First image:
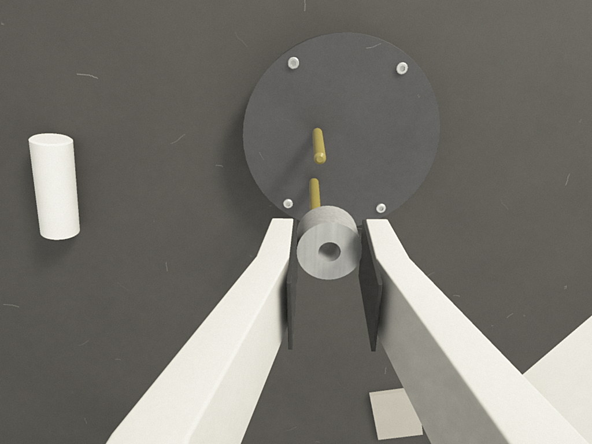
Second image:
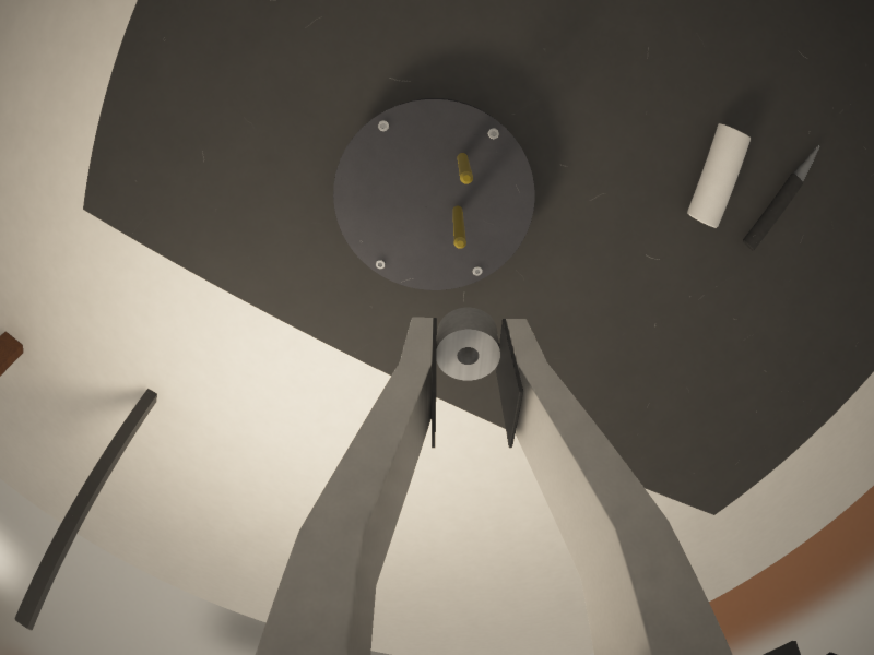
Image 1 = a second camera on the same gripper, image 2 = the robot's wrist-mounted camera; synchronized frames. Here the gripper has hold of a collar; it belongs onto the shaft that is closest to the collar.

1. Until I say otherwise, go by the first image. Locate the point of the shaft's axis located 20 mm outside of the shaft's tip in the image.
(321,171)
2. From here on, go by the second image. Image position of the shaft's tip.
(460,243)
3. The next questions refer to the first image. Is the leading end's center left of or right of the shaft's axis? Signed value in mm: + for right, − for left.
-0.3
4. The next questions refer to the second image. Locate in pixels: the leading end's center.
(467,332)
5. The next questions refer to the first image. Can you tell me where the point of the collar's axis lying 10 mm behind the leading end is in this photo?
(328,247)
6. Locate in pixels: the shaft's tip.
(319,159)
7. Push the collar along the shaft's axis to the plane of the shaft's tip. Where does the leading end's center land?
(319,160)
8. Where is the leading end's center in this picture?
(326,232)
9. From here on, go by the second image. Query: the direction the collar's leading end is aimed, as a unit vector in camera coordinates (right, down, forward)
[0.04, -0.56, 0.83]
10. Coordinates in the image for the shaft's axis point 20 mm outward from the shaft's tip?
(461,259)
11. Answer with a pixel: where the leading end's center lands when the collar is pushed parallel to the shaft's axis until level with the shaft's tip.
(460,242)
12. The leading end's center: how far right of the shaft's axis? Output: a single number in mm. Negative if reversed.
0.3
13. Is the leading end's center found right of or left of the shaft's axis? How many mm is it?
right, 0.3 mm
